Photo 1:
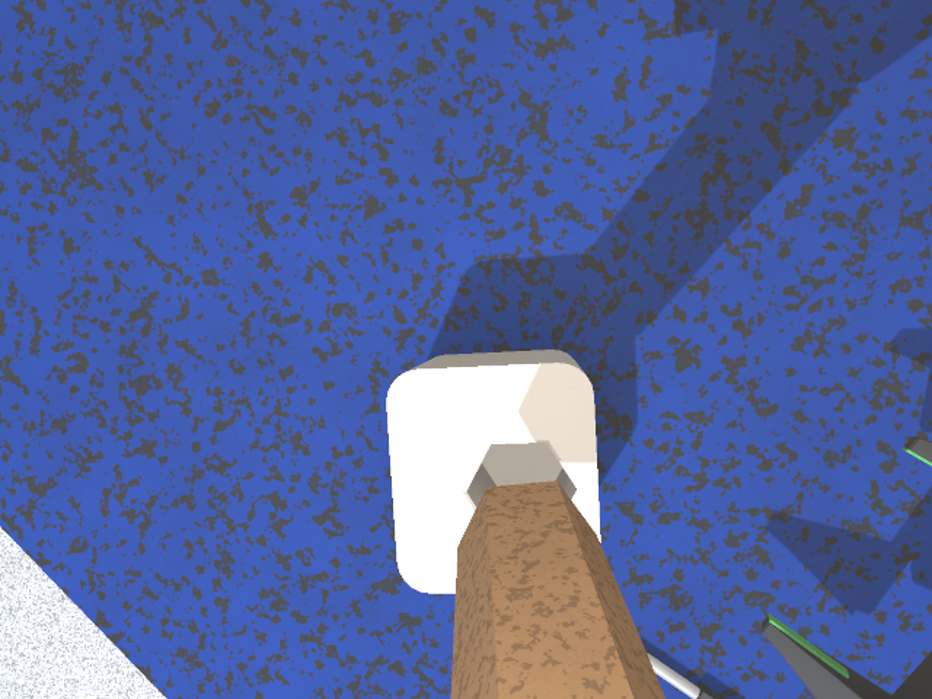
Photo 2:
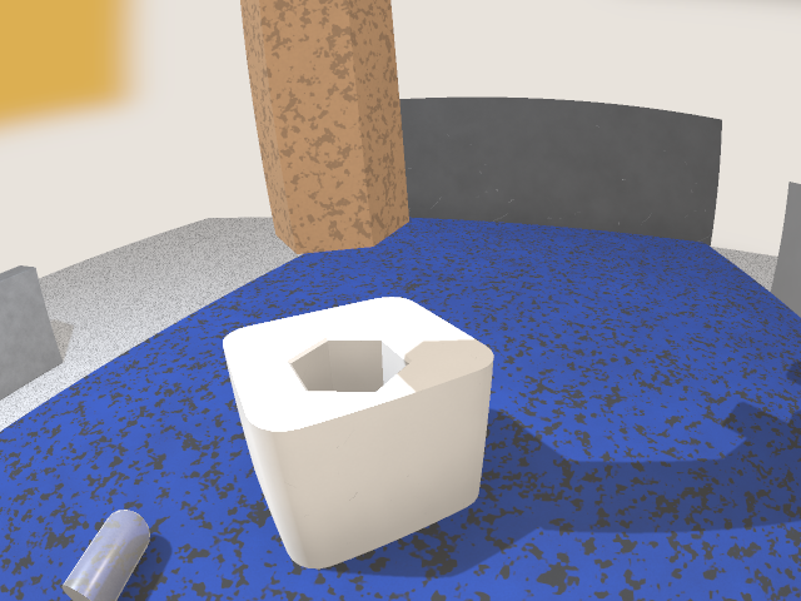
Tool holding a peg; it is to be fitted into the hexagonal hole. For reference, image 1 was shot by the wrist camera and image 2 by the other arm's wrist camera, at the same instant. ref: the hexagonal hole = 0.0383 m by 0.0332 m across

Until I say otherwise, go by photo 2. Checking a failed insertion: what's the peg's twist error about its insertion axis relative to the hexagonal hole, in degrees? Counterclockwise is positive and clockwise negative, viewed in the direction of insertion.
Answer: 2°
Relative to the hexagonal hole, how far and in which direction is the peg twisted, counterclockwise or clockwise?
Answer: It's twisted 2° counterclockwise.
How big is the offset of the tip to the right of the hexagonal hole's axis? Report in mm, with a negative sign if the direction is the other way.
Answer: 0.8
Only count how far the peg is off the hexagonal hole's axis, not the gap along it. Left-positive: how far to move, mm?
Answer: 0.8 mm
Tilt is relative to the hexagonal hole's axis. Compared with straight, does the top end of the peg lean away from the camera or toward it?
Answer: toward
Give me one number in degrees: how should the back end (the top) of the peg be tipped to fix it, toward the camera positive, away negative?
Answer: -8°
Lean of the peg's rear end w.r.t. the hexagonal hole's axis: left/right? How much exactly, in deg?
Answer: Left, 4 deg
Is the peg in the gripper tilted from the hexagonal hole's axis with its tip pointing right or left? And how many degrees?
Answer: Right, 4 deg
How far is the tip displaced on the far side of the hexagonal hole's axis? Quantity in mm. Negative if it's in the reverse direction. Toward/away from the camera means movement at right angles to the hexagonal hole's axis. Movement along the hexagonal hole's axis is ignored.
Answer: -2.3
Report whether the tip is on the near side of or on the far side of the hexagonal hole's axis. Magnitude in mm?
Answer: Near side, 2.3 mm
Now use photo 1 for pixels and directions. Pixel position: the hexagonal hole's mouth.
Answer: [521, 491]
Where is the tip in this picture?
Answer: [526, 540]
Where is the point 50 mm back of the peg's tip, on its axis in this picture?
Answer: [550, 672]
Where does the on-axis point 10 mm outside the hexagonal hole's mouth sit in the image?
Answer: [520, 500]
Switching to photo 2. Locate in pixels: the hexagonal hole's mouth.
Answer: [348, 361]
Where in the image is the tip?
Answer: [341, 227]
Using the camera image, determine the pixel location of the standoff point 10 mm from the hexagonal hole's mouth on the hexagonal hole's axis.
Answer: [345, 332]
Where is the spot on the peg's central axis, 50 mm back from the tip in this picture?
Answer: [318, 45]
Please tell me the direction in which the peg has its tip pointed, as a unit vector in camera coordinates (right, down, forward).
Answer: [0.08, 0.87, 0.49]
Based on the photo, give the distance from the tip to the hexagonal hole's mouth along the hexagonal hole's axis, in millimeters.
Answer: 43.2 mm
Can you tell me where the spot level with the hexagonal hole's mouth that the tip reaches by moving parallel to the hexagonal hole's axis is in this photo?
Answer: [351, 364]
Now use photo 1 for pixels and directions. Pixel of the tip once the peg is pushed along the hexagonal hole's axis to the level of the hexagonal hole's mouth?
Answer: [528, 491]
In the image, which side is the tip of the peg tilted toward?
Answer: Left
